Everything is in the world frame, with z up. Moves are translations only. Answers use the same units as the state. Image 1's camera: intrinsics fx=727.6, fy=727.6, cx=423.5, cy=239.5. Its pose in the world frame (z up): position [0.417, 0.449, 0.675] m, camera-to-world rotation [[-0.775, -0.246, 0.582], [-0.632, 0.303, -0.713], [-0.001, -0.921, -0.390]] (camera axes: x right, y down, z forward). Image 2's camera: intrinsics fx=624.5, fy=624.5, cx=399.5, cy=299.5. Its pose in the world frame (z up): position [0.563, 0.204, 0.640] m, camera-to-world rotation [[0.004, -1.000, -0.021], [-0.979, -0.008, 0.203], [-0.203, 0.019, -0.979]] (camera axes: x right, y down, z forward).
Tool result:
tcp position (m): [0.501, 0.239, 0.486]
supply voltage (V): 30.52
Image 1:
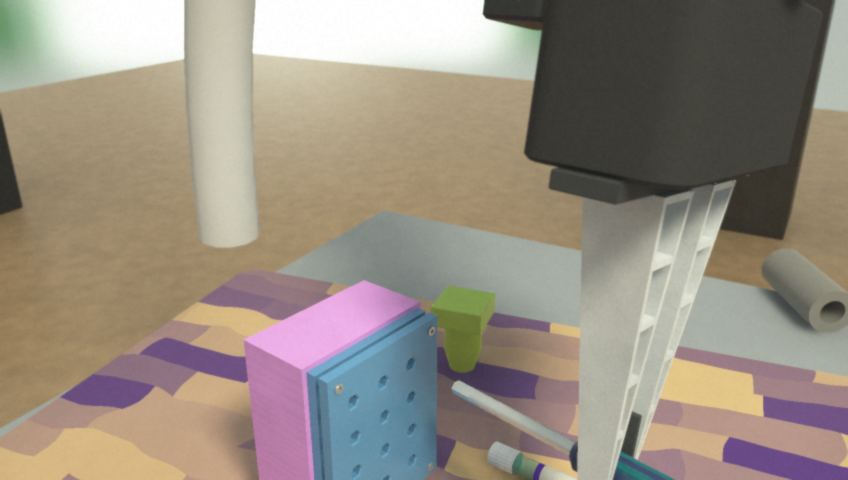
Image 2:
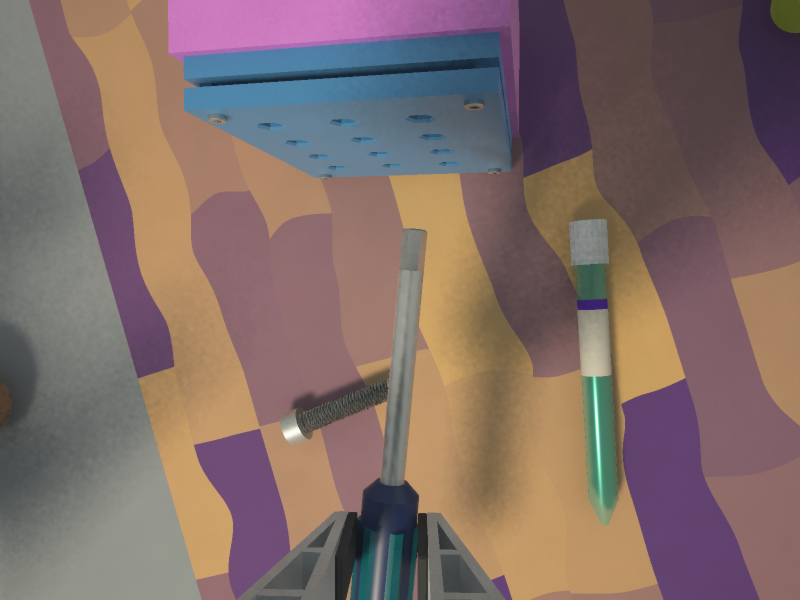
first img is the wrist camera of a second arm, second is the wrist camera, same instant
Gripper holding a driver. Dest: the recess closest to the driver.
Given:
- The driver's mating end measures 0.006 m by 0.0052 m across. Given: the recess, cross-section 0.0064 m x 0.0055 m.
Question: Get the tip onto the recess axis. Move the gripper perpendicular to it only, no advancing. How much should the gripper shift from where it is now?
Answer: [0.000, -0.001, 0.000]
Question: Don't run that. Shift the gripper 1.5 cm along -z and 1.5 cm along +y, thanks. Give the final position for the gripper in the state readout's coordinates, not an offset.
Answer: [0.501, 0.254, 0.471]
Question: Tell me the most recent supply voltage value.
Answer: 30.52 V
